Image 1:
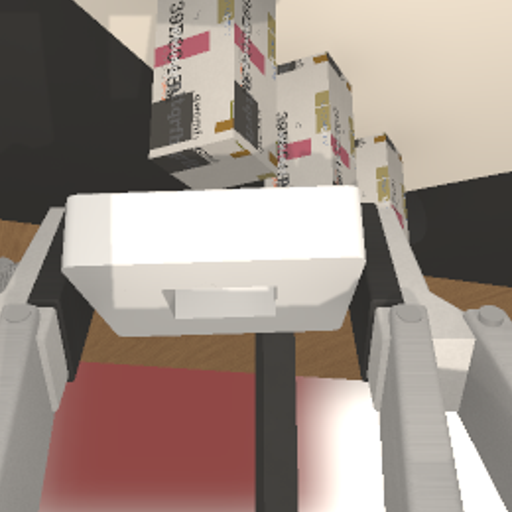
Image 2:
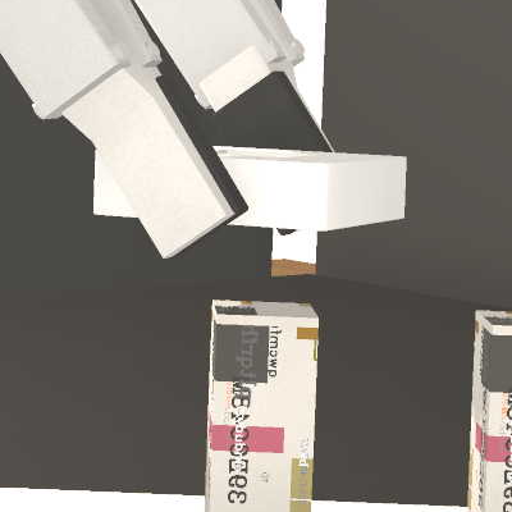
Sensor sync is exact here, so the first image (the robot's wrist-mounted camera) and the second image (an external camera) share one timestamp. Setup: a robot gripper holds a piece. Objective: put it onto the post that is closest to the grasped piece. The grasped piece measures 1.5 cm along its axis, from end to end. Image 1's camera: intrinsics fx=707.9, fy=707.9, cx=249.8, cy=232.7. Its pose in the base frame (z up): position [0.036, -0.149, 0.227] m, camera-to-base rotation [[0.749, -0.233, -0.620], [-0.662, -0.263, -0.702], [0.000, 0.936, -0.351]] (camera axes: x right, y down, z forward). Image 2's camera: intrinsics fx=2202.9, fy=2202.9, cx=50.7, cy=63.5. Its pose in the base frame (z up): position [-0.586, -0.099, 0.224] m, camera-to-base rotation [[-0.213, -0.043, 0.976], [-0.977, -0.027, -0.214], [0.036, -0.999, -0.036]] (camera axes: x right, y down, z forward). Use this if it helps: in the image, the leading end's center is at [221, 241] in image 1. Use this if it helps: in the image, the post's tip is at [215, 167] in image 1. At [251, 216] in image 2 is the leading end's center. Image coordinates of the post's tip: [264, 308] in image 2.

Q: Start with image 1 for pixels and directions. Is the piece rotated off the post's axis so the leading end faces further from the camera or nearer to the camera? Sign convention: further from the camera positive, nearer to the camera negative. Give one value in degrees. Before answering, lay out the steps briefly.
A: If it were straight, the piece would be seen about 70° from end-on
It's seen about 69° from end-on
Its tail end leans 70 - 69 = 1° nearer to the camera, so its leading end points further from the camera
Answer: 1

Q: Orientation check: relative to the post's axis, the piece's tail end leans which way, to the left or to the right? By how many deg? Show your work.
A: Leading end at [221, 241]
10 mm back along its center line: [221, 281]
If it were straight, that would be at [220, 281]
The difference has a component of 1.1 px to the right
At about 4.3 px/mm, that's 1.1 / 4.3 = 0.3 mm
Its tail end leans asin(0.3 / 10) = 2° that way, so its leading end points to the left
Answer: 2 deg right

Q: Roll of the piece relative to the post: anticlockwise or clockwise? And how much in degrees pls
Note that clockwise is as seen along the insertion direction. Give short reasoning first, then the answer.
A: Across its leading end, its midline runs from [97, 245] to [346, 237]
Matched to the post, that would run from [120, 263] to [338, 216]
So it's rolled about 26° clockwise
Answer: 26 deg clockwise

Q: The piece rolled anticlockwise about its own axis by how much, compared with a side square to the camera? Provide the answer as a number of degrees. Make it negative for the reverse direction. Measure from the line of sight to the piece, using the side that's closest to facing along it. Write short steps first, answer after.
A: Across its leading end, its midline runs from [97, 245] to [346, 237]
Square to the camera, that would run from [95, 243] to [345, 240]
So it's rolled about 4° anticlockwise
Answer: 4

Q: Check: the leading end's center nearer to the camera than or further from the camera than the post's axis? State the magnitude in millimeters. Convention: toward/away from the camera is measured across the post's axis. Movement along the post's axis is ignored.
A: 5.3 mm nearer

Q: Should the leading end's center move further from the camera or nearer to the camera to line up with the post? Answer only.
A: further

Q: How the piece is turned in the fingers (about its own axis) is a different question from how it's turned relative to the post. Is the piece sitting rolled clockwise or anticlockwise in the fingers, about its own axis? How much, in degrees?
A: 2 deg anticlockwise

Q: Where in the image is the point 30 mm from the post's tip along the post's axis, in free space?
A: [212, 280]

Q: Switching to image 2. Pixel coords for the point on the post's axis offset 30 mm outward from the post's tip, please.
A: [269, 185]

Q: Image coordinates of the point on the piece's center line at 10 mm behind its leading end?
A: [253, 175]

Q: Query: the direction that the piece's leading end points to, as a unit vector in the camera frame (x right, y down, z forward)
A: [-0.04, 1.00, 0.01]

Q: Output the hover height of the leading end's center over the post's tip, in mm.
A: 21.9

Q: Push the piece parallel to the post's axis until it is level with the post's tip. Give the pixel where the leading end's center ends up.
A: [248, 305]

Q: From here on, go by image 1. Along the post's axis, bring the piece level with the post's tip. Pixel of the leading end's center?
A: [222, 158]
